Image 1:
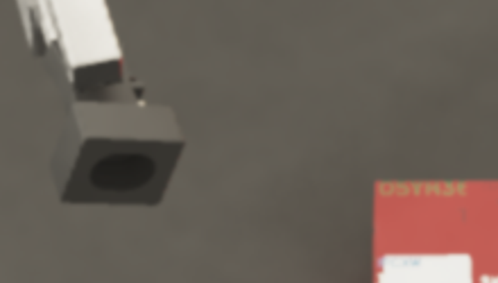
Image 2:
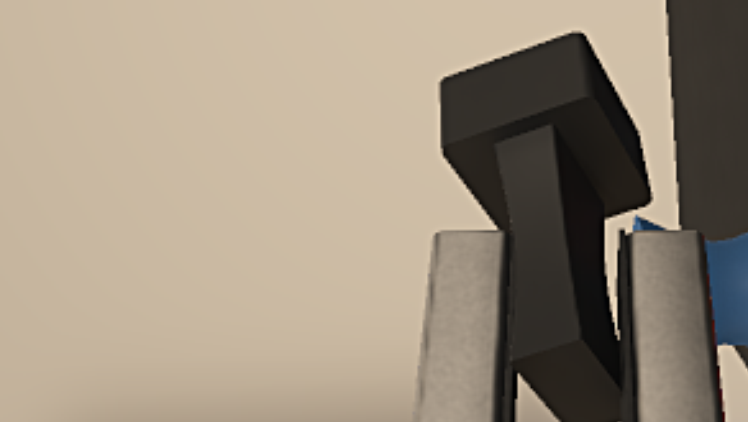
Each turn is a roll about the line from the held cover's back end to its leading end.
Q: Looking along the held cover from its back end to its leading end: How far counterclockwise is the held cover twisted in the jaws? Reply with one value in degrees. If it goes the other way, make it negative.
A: 21
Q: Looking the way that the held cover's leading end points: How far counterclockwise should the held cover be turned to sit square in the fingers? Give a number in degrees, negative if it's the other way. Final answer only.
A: -21
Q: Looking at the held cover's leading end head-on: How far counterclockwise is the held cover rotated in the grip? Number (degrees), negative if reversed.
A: -21
